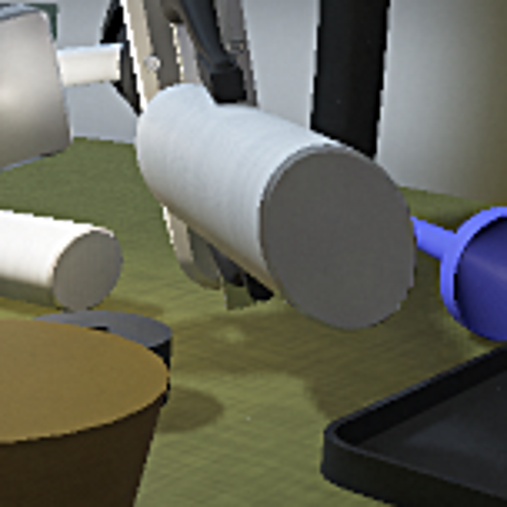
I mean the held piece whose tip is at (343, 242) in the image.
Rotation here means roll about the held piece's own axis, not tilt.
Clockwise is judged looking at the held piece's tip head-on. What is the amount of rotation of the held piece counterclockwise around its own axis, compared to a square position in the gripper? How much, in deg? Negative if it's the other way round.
22
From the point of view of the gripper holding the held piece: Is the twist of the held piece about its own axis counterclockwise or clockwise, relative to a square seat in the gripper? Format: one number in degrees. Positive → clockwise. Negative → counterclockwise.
22
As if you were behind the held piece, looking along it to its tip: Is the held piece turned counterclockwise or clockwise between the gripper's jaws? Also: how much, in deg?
22° clockwise
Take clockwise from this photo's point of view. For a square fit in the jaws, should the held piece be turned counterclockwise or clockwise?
clockwise
